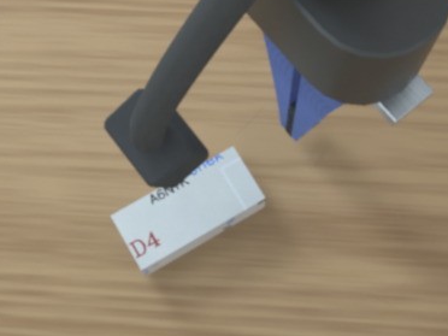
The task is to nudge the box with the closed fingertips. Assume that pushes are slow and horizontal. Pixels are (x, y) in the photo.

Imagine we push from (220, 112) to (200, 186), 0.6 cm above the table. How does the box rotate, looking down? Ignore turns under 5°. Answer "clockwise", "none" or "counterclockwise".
clockwise
